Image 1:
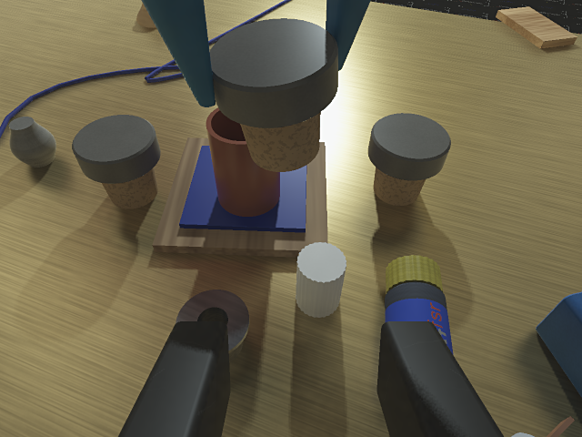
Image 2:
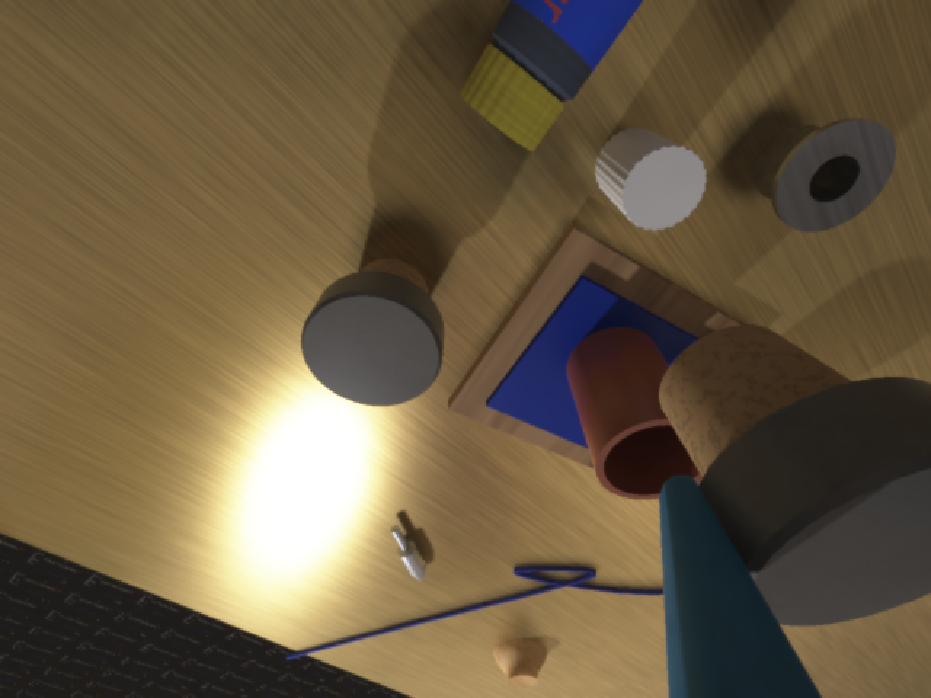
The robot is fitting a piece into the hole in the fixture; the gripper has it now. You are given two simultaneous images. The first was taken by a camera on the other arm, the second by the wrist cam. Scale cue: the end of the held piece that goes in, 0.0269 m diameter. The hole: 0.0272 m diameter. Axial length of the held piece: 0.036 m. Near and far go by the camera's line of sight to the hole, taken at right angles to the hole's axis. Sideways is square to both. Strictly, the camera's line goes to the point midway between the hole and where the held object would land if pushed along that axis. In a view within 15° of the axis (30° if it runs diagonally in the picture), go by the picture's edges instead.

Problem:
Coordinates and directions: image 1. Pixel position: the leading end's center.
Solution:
(284, 147)
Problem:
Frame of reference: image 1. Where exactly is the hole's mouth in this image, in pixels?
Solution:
(242, 121)
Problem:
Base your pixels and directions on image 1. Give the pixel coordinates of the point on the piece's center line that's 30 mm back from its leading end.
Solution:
(273, 70)
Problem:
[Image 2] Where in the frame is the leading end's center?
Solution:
(721, 378)
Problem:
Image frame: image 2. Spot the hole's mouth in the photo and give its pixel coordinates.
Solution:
(655, 462)
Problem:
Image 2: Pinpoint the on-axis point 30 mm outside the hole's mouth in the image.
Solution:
(704, 572)
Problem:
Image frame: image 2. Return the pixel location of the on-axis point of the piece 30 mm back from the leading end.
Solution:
(849, 511)
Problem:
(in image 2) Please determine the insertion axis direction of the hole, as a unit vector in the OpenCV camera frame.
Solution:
[0.01, -0.56, 0.83]
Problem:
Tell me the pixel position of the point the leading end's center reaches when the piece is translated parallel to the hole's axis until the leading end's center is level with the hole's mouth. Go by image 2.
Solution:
(692, 340)
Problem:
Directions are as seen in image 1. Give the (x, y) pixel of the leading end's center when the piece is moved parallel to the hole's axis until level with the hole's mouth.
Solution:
(284, 175)
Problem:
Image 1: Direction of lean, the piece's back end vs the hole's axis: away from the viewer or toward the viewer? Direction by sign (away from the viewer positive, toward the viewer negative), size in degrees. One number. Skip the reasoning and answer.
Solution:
-3
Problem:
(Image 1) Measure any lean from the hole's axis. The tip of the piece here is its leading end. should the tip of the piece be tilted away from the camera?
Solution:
no
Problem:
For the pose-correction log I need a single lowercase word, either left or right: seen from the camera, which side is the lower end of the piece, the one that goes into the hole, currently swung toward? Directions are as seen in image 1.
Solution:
right
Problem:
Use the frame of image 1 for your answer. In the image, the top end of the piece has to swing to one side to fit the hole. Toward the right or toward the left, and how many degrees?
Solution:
Toward the right, 6°
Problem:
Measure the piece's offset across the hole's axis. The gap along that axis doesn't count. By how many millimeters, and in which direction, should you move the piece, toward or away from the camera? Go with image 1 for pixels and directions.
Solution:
35 mm away from the camera
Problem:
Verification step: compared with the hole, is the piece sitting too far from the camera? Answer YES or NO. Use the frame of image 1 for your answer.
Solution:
NO
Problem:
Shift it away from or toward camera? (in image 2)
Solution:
Away
